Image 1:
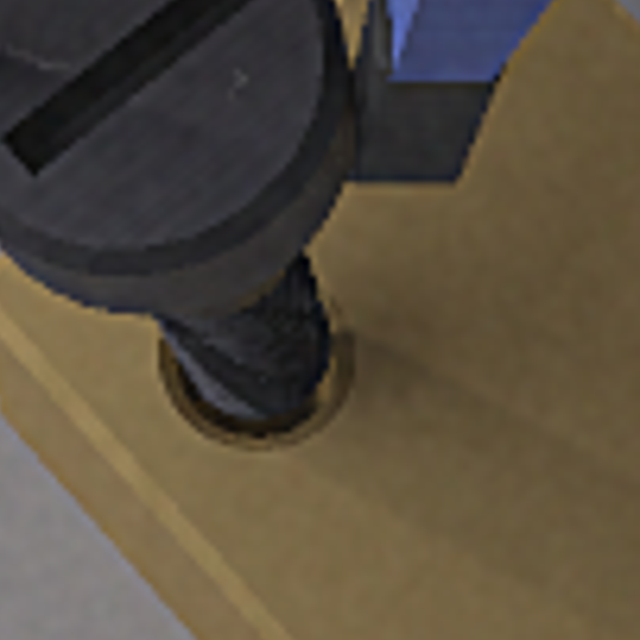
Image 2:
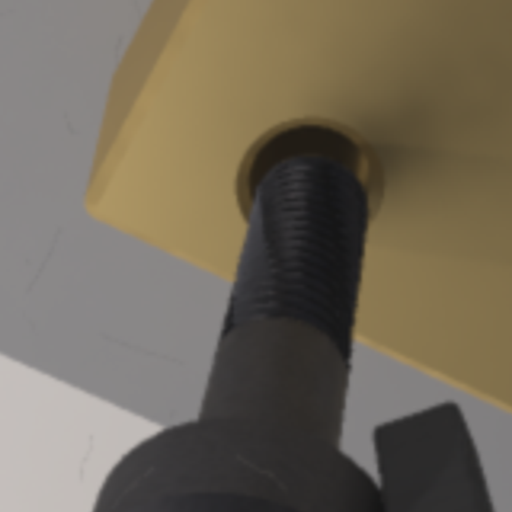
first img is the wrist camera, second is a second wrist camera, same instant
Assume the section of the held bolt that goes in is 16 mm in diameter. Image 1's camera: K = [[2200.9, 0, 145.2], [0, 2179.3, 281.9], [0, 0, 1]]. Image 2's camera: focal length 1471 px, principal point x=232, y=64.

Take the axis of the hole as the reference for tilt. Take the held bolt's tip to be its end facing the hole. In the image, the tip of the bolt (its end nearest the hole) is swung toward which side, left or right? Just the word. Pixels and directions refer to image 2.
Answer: right
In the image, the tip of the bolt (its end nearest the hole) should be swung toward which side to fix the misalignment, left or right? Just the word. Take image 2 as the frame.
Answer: left
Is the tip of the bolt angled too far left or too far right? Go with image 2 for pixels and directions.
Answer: Too far right
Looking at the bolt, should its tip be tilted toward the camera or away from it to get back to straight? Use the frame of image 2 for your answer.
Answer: away
